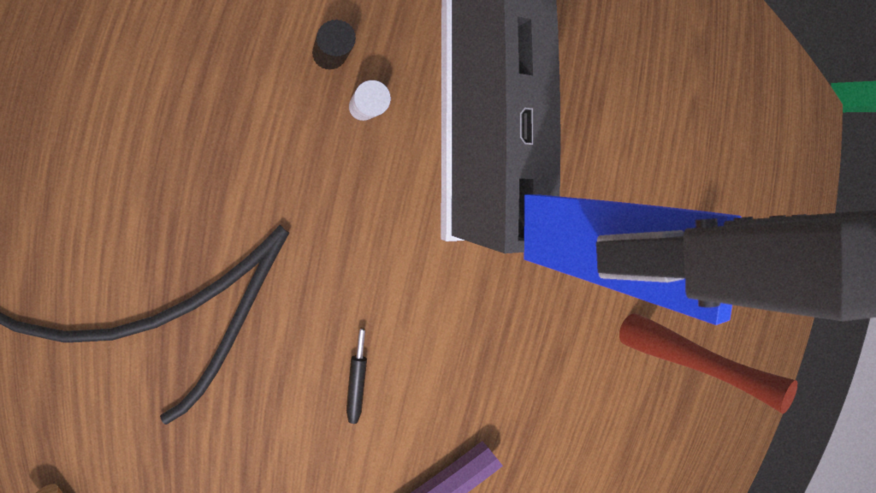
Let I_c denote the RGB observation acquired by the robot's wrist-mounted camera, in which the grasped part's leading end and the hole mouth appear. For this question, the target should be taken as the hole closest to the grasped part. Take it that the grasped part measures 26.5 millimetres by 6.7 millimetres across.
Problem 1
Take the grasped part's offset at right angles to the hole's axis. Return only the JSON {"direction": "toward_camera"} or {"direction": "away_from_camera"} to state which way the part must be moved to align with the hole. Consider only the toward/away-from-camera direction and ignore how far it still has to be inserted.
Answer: {"direction": "away_from_camera"}
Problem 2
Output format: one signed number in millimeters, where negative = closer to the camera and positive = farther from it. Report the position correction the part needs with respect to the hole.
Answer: 2
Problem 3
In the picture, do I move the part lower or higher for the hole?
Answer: Move it higher in the picture.
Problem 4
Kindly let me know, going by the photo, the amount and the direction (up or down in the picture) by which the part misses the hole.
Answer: Down, 7 mm
